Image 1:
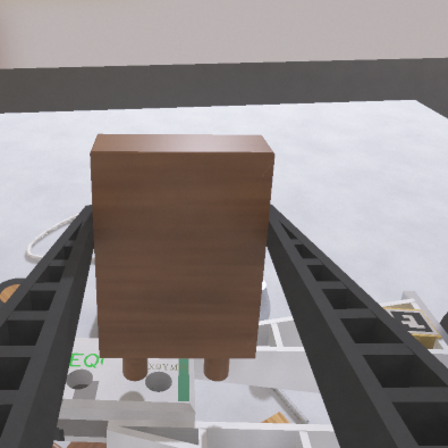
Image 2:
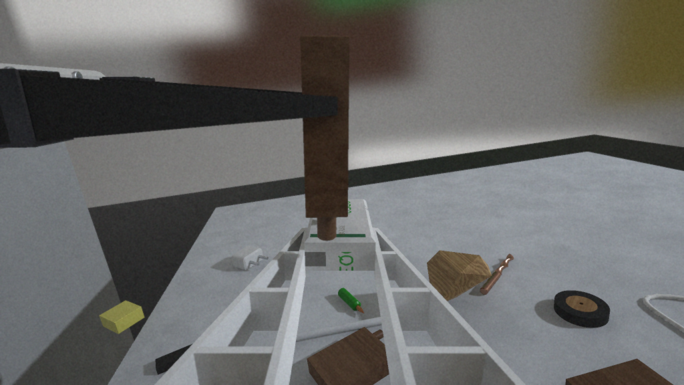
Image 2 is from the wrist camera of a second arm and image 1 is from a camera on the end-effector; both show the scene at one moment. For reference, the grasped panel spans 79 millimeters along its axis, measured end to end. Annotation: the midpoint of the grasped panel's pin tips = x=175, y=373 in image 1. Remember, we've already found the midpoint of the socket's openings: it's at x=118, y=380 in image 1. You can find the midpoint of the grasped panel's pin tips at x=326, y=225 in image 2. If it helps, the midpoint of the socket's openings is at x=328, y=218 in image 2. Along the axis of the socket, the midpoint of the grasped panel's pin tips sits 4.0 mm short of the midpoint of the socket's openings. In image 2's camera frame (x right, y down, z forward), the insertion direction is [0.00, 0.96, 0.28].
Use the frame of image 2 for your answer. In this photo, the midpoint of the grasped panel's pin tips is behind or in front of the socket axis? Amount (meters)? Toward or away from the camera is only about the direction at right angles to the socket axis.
In front, 0.019 m

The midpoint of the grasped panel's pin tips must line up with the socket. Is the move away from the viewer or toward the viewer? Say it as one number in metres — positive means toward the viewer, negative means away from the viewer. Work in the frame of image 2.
-0.019

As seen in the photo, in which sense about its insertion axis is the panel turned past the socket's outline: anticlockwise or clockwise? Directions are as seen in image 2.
anticlockwise
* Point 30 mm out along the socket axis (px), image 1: x=115, y=304
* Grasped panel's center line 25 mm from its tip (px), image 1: x=177, y=309
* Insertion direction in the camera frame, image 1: [0.00, 0.93, 0.36]
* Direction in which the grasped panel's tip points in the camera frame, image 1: [-0.01, 0.93, 0.36]
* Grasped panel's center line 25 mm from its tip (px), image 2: x=325, y=173
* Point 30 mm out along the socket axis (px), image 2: x=328, y=162
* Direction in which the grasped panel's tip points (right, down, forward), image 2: [0.00, 0.96, 0.29]
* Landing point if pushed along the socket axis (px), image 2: x=326, y=233
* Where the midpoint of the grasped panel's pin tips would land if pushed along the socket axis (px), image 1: x=175, y=382

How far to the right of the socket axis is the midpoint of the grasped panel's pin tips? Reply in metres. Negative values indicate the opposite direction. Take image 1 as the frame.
0.019

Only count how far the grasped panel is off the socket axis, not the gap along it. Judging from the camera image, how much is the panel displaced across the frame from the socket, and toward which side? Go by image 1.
19 mm toward the right
